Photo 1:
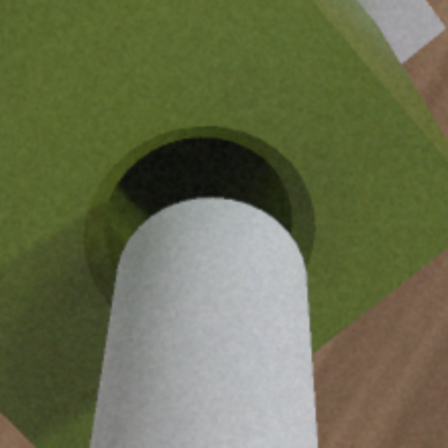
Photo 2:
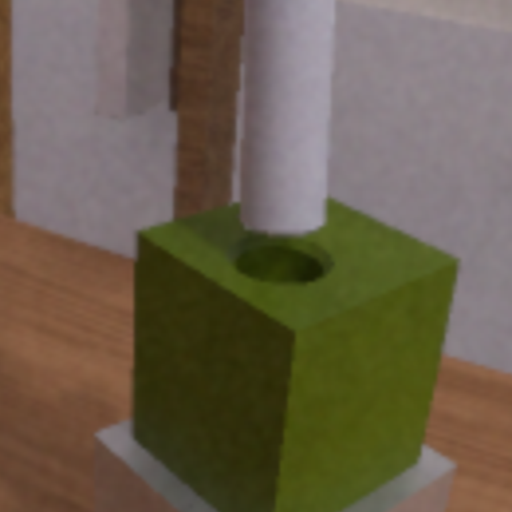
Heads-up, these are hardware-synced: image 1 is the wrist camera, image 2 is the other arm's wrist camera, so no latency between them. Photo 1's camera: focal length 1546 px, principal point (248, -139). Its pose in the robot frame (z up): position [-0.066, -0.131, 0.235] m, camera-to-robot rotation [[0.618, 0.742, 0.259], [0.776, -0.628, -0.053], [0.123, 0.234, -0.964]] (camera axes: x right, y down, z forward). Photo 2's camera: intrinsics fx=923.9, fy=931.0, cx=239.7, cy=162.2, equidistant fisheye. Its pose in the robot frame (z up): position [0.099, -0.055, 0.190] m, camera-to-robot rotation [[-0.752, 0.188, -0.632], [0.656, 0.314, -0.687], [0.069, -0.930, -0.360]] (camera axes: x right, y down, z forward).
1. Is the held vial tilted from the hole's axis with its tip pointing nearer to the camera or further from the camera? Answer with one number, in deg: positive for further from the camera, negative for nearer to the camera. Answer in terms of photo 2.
-7
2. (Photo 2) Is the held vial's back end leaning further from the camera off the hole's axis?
Yes
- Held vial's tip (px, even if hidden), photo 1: (211, 277)
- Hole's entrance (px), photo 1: (200, 234)
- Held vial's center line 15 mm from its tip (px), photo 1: (207, 387)
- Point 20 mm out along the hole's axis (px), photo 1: (225, 361)
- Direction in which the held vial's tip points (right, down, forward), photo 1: [0.00, -0.27, 0.96]
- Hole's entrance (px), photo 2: (279, 258)
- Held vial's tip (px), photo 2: (281, 224)
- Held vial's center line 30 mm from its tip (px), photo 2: (287, 58)
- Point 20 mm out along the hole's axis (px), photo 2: (289, 156)
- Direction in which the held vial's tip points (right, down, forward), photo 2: [-0.02, 0.97, 0.24]
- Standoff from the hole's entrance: 7.0 mm
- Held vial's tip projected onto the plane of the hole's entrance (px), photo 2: (278, 258)
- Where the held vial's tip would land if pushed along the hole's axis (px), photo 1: (203, 237)
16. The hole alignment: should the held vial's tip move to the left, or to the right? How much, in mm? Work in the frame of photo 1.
Left, 0.2 mm
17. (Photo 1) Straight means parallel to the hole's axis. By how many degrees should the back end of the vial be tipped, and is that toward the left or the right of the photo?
7°, toward the right.
